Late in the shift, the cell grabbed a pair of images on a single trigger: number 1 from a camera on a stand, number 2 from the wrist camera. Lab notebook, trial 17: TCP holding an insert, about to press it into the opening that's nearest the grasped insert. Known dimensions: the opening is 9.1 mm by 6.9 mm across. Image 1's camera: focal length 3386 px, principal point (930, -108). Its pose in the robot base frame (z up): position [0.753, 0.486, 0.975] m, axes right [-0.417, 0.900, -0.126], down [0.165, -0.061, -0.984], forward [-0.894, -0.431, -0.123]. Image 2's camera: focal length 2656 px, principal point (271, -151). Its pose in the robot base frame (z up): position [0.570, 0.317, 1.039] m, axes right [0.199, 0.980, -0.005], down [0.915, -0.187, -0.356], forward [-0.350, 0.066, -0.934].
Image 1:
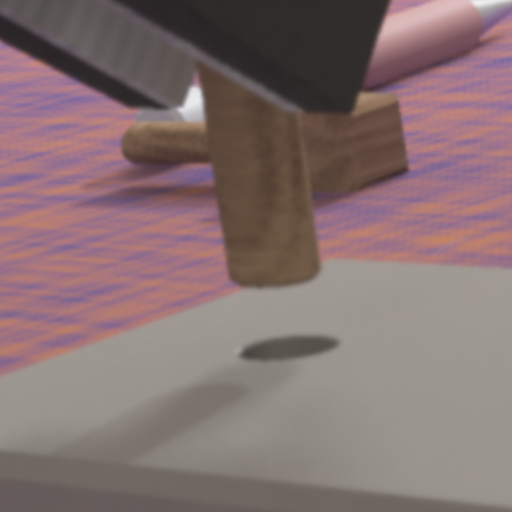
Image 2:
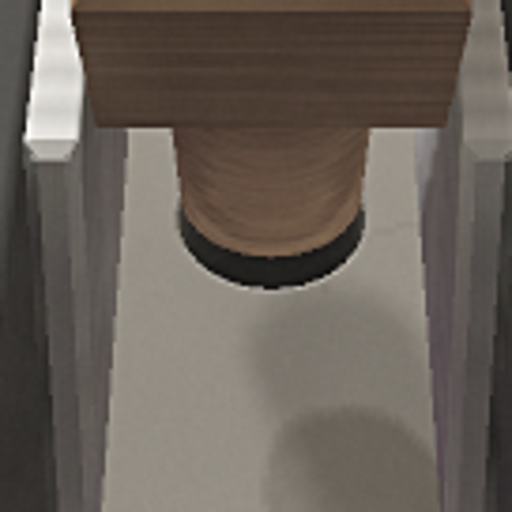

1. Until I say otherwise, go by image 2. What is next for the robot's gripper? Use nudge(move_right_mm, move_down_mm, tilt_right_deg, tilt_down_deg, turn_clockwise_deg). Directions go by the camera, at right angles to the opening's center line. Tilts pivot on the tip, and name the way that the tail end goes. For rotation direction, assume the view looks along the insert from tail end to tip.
nudge(0.0, -0.1, 0, 0, 0)
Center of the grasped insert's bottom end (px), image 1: (276, 279)
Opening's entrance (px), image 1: (287, 347)
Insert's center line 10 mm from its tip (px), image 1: (257, 156)
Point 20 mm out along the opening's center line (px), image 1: (249, 102)
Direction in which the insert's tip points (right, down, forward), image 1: [0.12, 0.98, 0.12]
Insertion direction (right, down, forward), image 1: [0.13, 0.98, 0.12]
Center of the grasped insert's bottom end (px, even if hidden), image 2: (271, 193)
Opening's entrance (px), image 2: (271, 218)
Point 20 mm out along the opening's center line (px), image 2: (269, 108)
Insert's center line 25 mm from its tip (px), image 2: (271, 35)
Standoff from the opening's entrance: 6 mm
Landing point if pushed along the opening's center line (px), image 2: (271, 220)
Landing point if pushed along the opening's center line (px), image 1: (286, 348)
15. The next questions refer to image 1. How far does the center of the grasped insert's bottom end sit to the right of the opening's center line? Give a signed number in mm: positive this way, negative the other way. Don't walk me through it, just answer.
0
